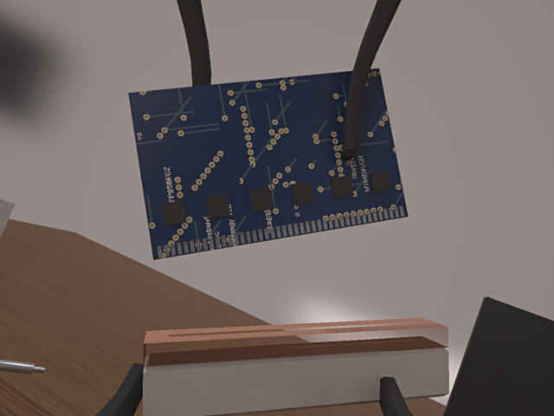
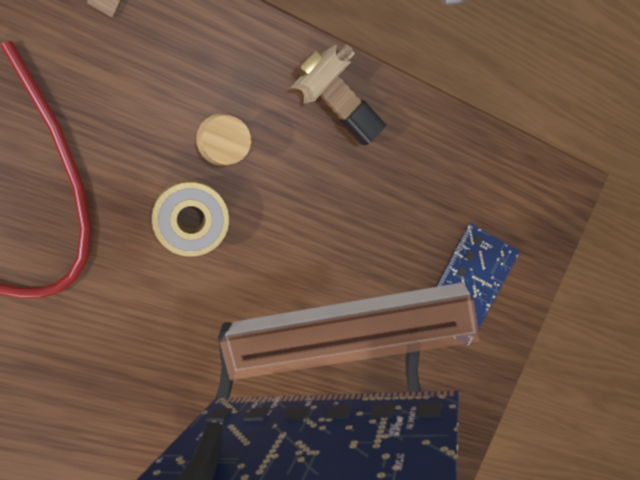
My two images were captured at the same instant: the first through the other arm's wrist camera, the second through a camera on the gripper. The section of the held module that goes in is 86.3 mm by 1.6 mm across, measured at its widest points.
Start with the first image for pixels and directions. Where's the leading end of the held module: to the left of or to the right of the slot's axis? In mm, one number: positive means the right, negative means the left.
-4.2

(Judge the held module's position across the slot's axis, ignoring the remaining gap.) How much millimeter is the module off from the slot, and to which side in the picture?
4.2 mm to the left

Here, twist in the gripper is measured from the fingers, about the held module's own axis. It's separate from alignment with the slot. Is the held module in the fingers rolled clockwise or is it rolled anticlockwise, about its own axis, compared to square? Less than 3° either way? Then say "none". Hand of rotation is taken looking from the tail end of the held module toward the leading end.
Anticlockwise

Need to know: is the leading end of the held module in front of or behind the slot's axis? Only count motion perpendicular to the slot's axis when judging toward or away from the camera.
In front

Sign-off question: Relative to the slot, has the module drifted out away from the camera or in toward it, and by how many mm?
In toward the camera, 6.9 mm

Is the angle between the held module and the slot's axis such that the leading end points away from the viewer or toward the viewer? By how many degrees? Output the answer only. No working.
1° toward

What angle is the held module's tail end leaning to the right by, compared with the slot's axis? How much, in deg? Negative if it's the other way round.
-10

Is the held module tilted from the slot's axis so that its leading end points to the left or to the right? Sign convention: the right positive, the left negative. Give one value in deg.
10

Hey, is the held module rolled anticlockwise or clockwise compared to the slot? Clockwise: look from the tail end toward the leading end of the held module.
Clockwise

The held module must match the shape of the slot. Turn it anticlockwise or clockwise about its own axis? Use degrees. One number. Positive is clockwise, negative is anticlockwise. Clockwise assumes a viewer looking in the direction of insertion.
-2
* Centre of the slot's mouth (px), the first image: [300, 328]
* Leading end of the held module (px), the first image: [287, 237]
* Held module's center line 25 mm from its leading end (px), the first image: [274, 163]
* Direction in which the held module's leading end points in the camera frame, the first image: [0.17, 0.98, -0.07]
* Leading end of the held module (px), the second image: [328, 396]
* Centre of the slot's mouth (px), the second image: [346, 341]
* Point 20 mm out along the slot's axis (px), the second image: [343, 364]
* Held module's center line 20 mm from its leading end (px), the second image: [312, 426]
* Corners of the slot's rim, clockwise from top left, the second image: [245, 355], [452, 322], [452, 327], [246, 360]
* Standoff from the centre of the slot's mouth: 31.2 mm
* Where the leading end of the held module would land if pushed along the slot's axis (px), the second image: [334, 356]
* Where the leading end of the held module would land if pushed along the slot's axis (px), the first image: [287, 333]

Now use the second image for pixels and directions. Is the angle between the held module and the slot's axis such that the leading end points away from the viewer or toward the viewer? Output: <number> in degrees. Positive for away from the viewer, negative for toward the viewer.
1

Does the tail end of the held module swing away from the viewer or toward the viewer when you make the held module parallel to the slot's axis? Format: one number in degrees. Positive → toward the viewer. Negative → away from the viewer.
-1

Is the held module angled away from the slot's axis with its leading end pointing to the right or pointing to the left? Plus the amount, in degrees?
10° right

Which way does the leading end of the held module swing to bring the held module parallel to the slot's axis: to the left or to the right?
Left
